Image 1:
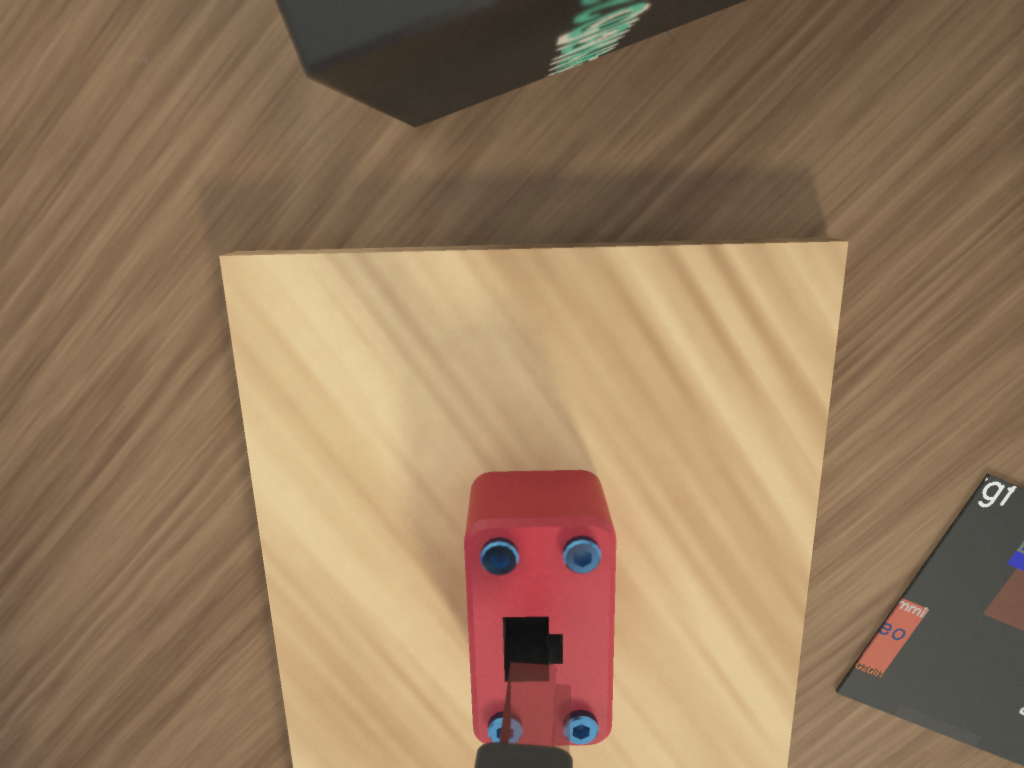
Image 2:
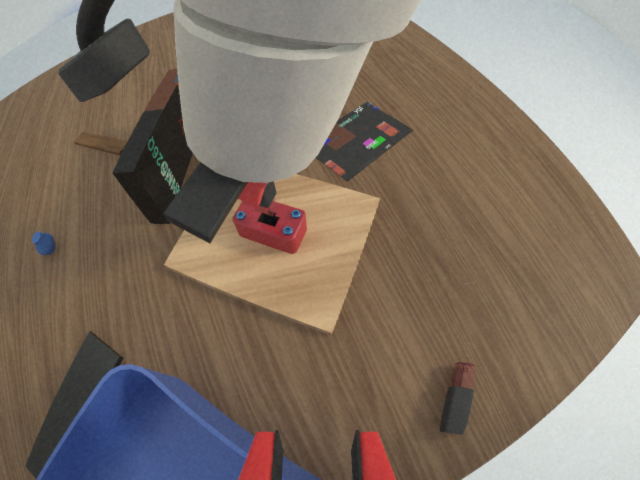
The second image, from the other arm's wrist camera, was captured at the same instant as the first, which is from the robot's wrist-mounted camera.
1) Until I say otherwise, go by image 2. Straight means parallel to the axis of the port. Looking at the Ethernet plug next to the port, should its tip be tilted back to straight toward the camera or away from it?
Its tip should be tilted back toward the camera.
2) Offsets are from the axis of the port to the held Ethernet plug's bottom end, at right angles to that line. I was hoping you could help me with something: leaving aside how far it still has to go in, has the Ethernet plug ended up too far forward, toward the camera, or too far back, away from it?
back
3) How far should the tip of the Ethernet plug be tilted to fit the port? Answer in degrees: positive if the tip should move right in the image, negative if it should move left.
-1.8°
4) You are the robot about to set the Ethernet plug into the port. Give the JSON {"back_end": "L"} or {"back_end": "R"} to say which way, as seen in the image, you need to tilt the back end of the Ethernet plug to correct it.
{"back_end": "R"}
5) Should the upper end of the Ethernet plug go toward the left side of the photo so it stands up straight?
No
